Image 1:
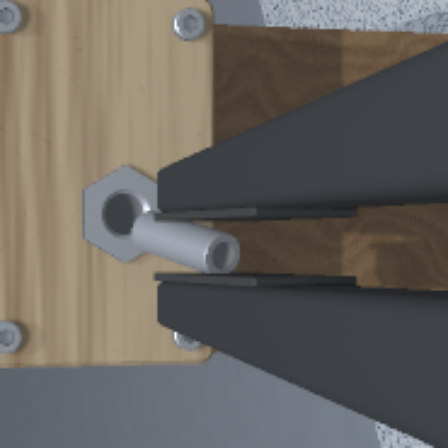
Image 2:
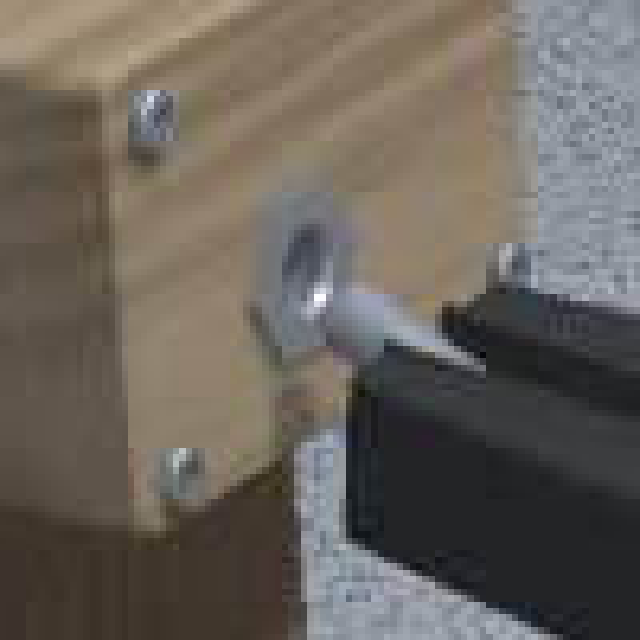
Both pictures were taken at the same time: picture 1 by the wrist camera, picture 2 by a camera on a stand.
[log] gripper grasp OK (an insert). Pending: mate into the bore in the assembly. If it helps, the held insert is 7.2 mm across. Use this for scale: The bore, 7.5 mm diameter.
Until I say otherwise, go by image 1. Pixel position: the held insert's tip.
[149, 230]

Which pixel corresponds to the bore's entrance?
[125, 213]

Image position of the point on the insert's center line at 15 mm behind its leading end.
[202, 248]

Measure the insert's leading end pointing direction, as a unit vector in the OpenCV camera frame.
[-0.47, -0.21, 0.86]

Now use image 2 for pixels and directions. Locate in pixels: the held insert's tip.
[350, 317]

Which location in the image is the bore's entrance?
[308, 272]

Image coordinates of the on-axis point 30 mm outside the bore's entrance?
[582, 330]

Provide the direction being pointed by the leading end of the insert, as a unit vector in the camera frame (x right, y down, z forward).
[-0.72, -0.59, 0.37]

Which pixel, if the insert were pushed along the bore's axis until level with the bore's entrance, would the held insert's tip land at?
[291, 304]

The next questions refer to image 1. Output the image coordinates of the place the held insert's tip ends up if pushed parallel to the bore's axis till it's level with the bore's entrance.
[137, 231]

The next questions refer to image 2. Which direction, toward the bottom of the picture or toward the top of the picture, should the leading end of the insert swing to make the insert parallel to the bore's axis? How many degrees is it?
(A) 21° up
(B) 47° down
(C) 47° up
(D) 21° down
D

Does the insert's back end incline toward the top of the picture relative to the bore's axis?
No

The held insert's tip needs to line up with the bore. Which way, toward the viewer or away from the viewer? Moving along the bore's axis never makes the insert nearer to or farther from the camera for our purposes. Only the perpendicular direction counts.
Away

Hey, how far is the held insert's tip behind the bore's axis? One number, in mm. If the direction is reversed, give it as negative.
-1.8

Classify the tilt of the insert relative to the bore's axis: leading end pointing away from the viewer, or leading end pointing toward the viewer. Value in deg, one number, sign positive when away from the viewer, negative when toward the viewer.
+3
